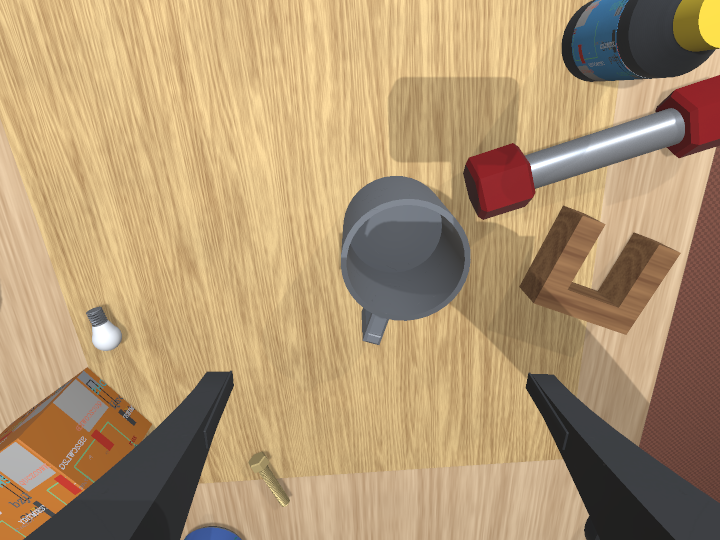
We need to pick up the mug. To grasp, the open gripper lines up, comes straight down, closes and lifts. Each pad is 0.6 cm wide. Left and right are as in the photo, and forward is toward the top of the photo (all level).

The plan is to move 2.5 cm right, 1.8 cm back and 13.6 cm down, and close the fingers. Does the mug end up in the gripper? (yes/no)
yes

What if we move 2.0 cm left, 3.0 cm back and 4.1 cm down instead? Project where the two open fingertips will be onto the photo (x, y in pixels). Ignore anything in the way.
(216, 380) and (433, 382)

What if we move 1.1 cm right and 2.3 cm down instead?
(279, 339) and (533, 341)

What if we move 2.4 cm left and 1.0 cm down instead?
(168, 359) and (444, 362)

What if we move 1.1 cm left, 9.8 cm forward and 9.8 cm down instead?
(240, 52) and (449, 57)

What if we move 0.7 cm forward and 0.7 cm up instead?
(224, 372) and (539, 374)

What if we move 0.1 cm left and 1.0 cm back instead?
(234, 404) and (520, 406)

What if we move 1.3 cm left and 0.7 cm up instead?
(181, 392) and (489, 394)
